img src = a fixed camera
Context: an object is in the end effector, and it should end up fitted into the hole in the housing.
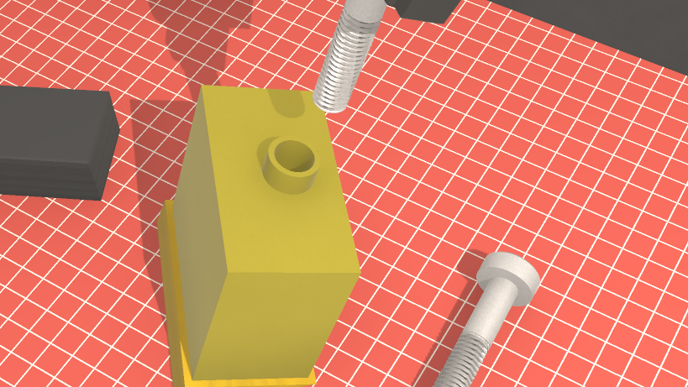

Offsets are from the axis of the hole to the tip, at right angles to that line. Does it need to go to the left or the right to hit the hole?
left
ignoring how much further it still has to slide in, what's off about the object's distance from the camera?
it's too far
